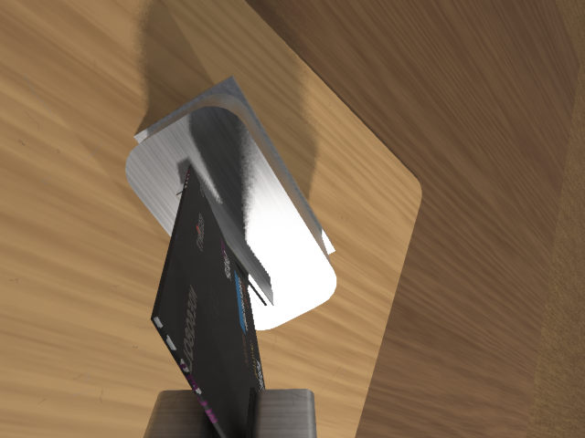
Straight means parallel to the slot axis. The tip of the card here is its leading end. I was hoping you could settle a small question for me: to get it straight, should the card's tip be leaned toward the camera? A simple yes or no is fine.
Yes

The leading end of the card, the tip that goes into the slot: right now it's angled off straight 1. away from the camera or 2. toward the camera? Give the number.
1

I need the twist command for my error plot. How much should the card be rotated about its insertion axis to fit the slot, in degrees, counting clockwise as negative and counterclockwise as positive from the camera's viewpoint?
11°

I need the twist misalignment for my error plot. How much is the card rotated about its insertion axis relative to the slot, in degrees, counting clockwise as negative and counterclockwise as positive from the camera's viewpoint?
-11°

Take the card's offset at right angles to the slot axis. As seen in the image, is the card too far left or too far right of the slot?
Too far left

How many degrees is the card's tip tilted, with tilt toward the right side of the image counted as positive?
-5°

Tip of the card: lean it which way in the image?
Right

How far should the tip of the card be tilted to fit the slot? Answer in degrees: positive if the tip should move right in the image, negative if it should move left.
+5°

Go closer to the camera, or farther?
Farther.

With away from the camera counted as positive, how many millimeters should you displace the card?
8.5 mm

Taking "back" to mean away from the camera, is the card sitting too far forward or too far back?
too far forward
